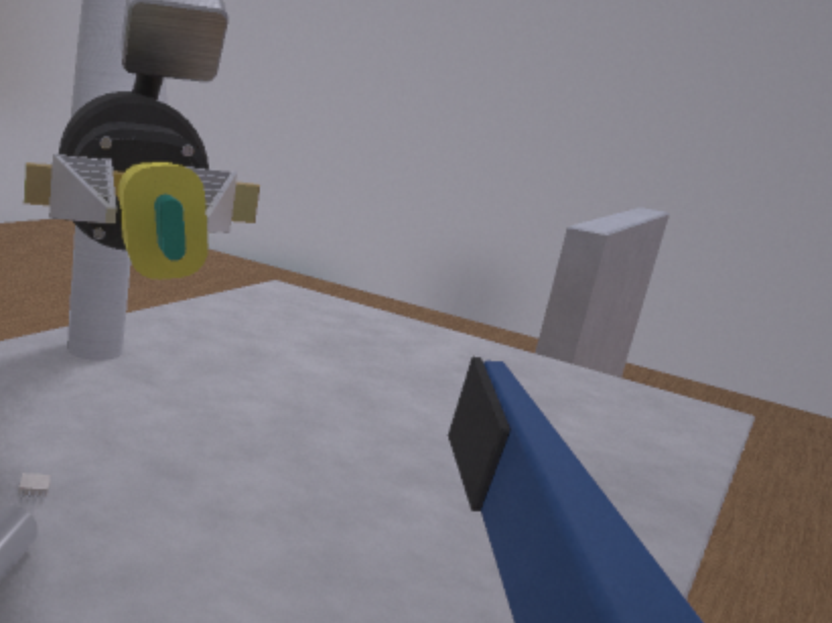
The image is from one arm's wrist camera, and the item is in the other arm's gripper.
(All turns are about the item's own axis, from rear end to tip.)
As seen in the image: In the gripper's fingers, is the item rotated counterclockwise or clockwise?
Counterclockwise
